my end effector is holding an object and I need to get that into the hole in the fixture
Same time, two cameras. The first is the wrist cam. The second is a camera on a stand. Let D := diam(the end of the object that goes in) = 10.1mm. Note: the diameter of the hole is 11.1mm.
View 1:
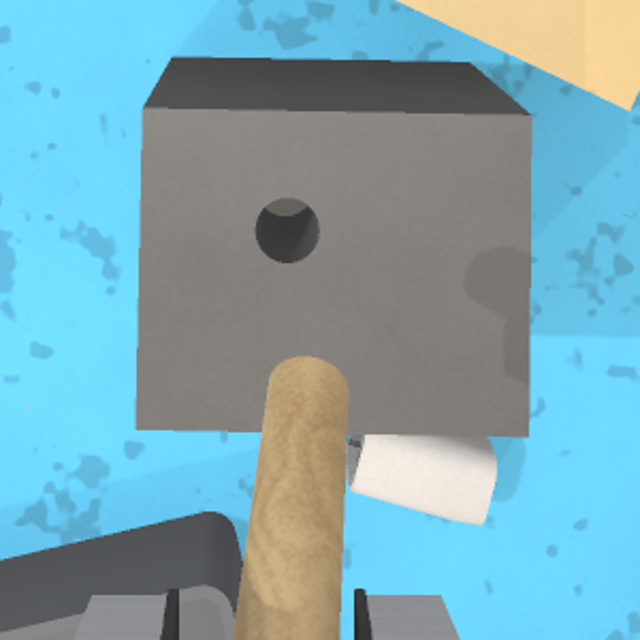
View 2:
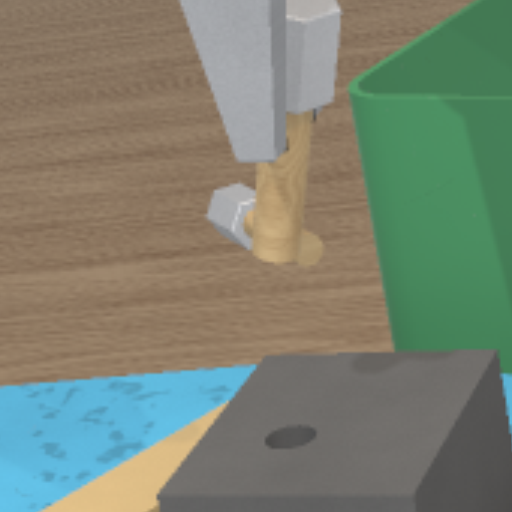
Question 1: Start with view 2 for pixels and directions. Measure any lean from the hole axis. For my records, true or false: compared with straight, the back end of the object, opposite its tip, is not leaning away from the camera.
True

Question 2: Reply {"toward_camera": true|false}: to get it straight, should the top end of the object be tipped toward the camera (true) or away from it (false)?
{"toward_camera": false}

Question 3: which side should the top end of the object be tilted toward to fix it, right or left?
left

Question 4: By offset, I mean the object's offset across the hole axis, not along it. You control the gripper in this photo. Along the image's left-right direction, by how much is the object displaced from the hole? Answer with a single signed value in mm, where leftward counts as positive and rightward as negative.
-4 mm

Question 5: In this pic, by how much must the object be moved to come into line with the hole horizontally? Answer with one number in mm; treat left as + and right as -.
+4 mm

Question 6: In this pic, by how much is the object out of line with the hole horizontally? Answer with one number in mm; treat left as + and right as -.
-4 mm
